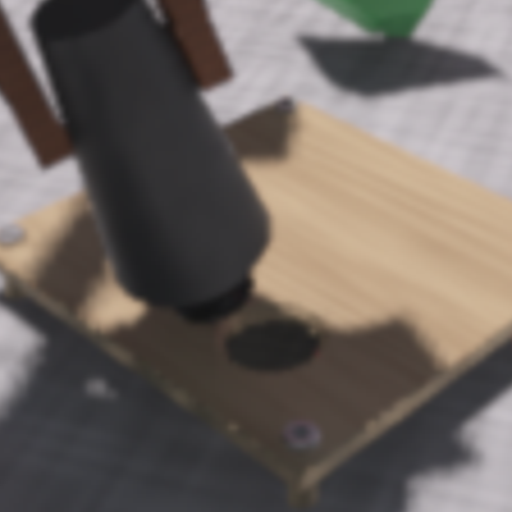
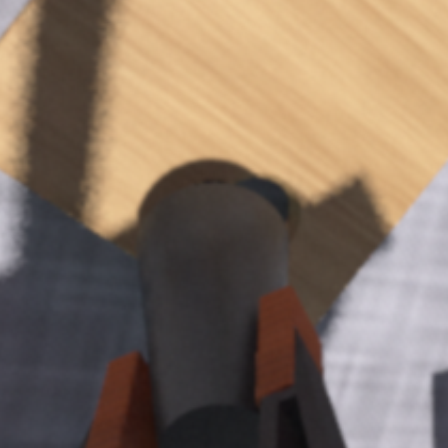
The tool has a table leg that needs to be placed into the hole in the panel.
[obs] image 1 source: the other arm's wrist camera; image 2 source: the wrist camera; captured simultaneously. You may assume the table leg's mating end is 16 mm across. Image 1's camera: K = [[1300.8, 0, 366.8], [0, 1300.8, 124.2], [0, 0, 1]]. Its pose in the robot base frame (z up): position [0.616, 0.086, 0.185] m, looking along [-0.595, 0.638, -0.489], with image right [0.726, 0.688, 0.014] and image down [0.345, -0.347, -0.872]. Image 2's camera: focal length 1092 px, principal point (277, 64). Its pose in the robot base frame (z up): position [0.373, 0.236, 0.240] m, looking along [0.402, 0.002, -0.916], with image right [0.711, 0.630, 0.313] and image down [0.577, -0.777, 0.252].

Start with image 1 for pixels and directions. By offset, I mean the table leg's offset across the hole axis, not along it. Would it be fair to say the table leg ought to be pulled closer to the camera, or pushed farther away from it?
pulled
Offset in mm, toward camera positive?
-6.3 mm
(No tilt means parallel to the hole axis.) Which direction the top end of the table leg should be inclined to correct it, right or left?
It should be inclined to the right.
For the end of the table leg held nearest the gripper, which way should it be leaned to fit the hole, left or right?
right
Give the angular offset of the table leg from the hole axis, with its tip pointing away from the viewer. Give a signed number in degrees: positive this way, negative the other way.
8
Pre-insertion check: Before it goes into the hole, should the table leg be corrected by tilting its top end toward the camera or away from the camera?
Its top end should be tilted 8° away from the camera.
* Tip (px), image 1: (215, 293)
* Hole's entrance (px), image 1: (272, 335)
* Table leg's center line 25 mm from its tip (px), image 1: (169, 192)
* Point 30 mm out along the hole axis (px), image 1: (268, 191)
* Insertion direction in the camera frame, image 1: [-0.01, 0.87, 0.49]
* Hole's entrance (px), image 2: (255, 218)
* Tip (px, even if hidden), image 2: (211, 212)
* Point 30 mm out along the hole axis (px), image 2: (304, 281)
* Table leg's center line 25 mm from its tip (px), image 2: (214, 289)
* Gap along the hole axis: 5.1 mm
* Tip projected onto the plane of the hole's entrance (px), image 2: (205, 202)
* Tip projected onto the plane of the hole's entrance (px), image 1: (216, 316)
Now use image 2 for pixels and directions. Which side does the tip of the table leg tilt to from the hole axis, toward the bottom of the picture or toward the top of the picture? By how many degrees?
10° up
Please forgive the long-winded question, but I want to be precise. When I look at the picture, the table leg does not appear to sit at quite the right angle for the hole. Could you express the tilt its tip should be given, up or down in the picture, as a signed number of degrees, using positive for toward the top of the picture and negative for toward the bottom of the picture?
-10°
